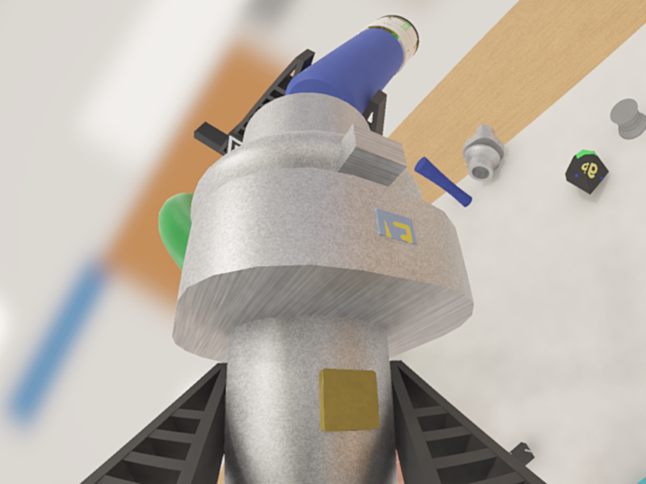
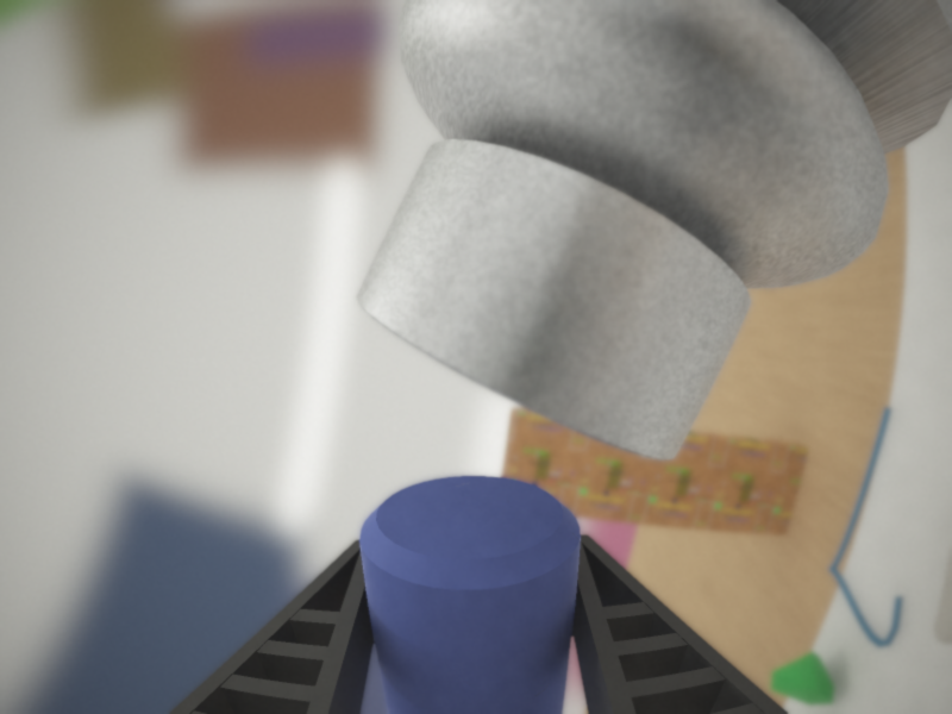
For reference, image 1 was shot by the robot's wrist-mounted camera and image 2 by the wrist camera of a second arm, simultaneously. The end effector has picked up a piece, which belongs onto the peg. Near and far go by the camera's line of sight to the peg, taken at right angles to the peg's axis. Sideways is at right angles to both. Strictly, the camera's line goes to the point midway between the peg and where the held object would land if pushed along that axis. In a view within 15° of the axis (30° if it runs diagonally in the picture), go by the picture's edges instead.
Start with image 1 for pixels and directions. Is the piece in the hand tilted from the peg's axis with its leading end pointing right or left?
Left
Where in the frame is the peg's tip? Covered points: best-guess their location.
(316, 109)
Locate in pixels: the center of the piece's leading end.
(307, 144)
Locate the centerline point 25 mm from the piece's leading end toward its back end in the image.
(307, 220)
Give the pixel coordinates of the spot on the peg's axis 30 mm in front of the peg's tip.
(263, 163)
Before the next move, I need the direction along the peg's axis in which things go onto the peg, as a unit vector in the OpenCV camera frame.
[0.41, -0.70, 0.59]
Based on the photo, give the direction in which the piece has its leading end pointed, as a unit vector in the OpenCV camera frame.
[-0.03, -0.85, 0.53]
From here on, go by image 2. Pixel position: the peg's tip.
(469, 510)
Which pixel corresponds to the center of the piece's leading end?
(517, 372)
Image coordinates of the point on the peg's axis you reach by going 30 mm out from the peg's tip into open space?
(462, 221)
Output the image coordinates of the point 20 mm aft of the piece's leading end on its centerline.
(606, 191)
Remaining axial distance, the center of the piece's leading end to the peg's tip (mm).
15.2 mm
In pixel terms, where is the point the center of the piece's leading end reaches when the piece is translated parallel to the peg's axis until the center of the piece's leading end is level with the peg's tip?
(517, 512)
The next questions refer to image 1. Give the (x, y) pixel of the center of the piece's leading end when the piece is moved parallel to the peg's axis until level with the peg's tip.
(330, 119)
